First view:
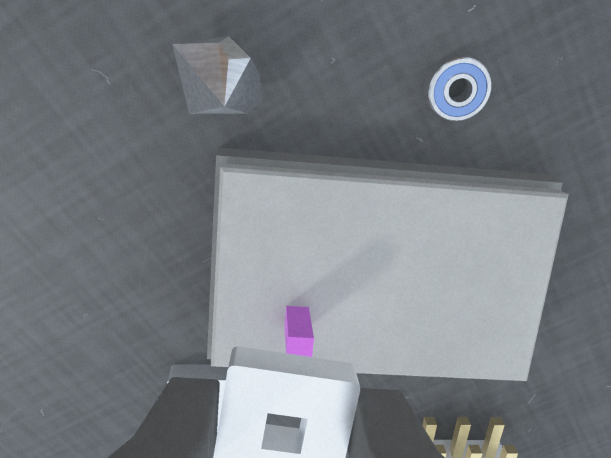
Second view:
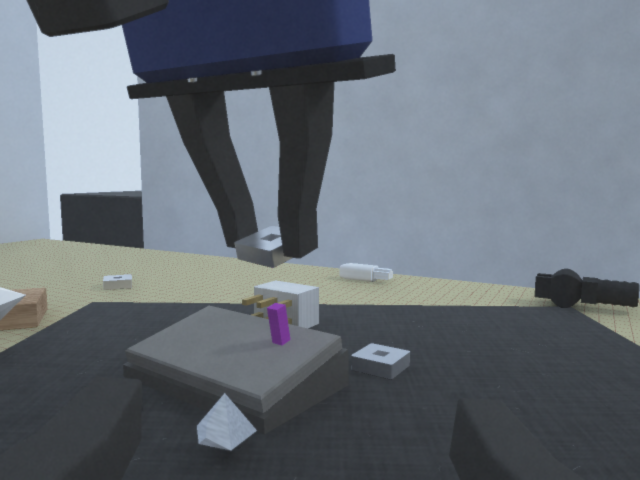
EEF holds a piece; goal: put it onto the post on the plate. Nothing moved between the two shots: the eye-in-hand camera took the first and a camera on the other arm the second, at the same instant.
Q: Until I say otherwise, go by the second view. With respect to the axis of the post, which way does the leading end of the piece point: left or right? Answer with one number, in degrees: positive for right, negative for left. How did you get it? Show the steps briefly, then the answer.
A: Leading end at (273, 254)
10 mm back along its center line: (270, 232)
If it were straight, that would be at (270, 232)
The difference has a component of 0.4 px left
At about 2.32 px/mm, that's 0.4 / 2.32 = 0.2 mm
Its rear end leans asin(0.2 / 10) = 1° that way, so its leading end points right
Answer: 1

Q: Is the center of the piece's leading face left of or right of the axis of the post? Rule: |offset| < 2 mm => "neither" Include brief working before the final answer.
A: Leading end at (273, 254), post at (276, 306)
Gap along the axis ≈ 26.3 mm
Pushed straight on, it lands at (281, 308)
Its miss has a component of 5.4 px right
Scale that way ≈ 2.2 px/mm
Offset = 5.4 / 2.2 = 2.5 mm
Answer: right

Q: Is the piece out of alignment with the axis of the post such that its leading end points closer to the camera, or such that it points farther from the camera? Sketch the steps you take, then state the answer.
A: Leading end at (273, 254)
10 mm back along its center line: (270, 232)
If it were straight, that would be at (270, 232)
The difference has a component of 0.3 px closer to the camera
At about 0.61 px/mm, that's 0.3 / 0.61 = 0.5 mm
Its rear end leans asin(0.5 / 10) = 3° that way, so its leading end points farther from the camera
Answer: farther

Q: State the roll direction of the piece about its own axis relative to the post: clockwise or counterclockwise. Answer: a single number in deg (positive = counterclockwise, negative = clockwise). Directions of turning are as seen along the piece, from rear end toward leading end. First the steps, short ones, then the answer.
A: Across its leading end, its midline runs from (254, 263) to (292, 245)
Matched to the post, that would run from (256, 264) to (290, 244)
So it's rolled about 5° clockwise
Answer: -5

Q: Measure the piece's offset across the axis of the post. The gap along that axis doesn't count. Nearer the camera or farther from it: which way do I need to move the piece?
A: Farther from it.

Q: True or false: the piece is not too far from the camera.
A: True

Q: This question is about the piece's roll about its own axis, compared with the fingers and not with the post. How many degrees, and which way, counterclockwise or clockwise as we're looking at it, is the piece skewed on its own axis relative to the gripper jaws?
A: 5 degrees clockwise

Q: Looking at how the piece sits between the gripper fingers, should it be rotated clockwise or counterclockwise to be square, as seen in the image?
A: Counterclockwise
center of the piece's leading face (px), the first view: (284, 409)
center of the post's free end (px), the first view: (300, 349)
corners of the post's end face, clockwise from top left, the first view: (288, 336), (314, 338), (311, 361), (286, 360)
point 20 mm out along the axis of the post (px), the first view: (305, 397)
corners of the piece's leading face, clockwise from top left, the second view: (236, 259), (274, 241), (310, 248), (273, 268)
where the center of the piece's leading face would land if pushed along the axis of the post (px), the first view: (281, 343)

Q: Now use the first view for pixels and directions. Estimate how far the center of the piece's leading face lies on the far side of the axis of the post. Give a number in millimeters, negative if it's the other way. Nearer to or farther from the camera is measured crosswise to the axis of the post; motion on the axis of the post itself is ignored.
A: -1.9

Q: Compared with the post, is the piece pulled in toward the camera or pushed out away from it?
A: Pulled in
